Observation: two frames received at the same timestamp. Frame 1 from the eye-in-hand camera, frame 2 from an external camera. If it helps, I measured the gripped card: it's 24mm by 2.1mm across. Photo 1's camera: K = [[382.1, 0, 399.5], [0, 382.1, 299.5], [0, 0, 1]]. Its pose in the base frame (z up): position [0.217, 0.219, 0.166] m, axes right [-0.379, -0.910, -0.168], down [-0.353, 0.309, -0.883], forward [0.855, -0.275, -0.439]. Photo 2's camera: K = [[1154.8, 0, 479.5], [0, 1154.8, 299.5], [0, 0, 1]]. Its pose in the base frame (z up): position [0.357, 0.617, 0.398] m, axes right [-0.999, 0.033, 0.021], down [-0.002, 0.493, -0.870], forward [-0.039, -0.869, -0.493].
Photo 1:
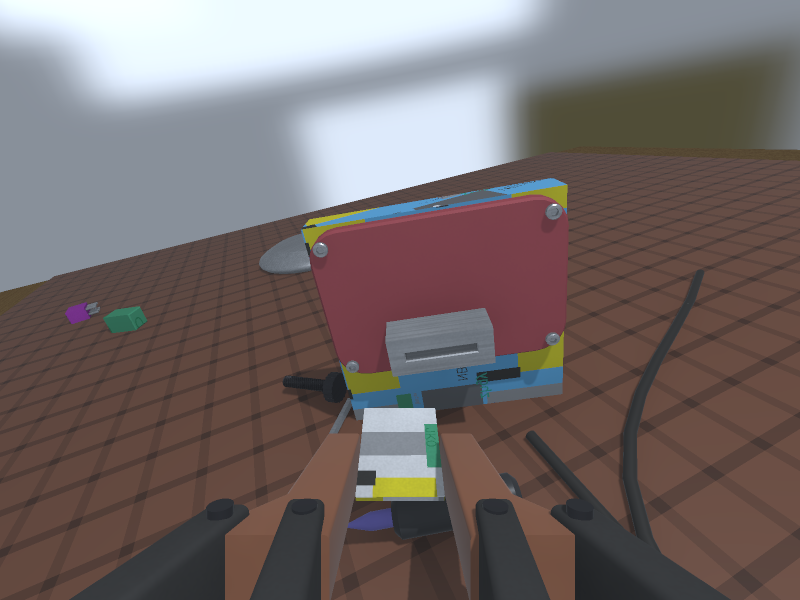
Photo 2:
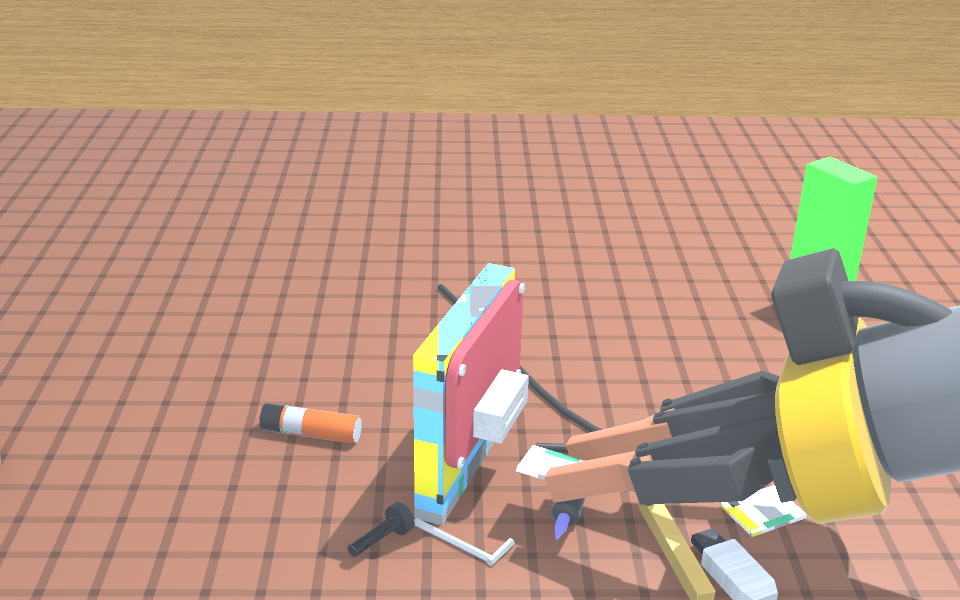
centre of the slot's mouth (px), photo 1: [441, 352]
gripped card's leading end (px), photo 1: [399, 409]
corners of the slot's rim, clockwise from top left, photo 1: [405, 353], [476, 343], [477, 351], [406, 361]
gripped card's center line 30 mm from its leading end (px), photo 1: [400, 492]
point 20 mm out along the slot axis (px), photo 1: [447, 390]
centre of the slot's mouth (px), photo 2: [515, 408]
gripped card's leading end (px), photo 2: [524, 457]
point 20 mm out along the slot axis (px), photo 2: [556, 418]
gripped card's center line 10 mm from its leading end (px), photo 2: [545, 464]
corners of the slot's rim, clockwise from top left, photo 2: [524, 391], [523, 397], [506, 426], [506, 420]
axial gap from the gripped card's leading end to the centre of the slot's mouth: 11 mm
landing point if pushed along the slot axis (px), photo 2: [502, 452]
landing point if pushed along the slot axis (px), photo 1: [399, 389]
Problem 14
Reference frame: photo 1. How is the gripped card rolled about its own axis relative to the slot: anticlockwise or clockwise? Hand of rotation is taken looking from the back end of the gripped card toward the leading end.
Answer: clockwise
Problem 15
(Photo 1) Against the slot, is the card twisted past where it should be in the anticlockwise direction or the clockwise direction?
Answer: clockwise
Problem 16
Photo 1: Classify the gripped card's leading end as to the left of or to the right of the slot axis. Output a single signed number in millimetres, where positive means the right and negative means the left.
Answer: -16
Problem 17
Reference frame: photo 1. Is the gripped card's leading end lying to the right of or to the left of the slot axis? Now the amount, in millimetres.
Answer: left, 16 mm
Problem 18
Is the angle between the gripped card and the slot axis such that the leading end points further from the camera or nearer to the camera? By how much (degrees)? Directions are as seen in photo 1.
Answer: nearer, 4°
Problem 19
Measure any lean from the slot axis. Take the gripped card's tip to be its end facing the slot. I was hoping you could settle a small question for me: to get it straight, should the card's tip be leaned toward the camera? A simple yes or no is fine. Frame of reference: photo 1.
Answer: No
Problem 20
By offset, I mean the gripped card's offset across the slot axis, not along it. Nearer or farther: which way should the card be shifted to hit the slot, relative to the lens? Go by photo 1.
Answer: Nearer
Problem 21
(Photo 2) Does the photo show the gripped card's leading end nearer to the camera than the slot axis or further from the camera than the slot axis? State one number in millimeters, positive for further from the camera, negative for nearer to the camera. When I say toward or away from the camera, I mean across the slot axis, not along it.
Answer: -5
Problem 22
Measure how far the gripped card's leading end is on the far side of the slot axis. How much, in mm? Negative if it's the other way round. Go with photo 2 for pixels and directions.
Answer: -5
